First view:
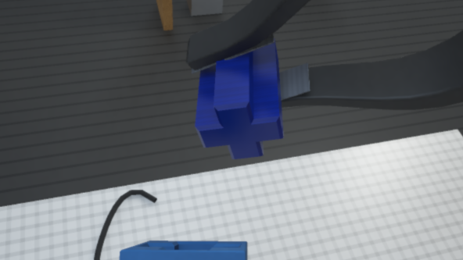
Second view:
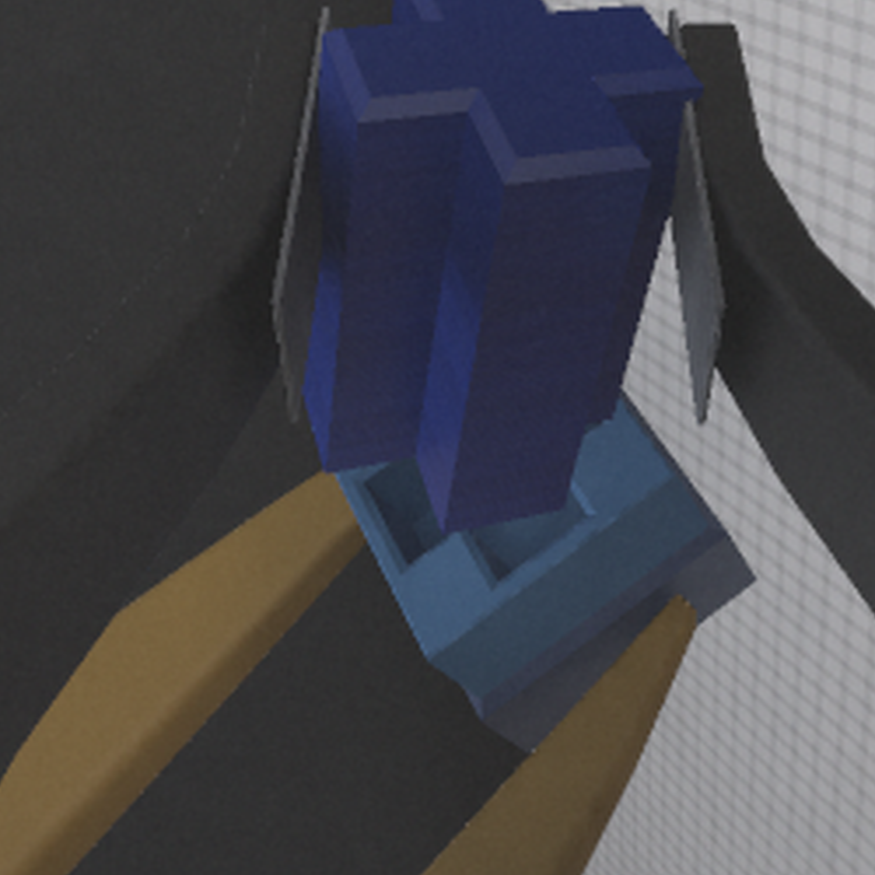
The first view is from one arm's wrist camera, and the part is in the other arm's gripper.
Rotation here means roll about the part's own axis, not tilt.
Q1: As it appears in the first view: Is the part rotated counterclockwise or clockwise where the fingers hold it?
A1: clockwise
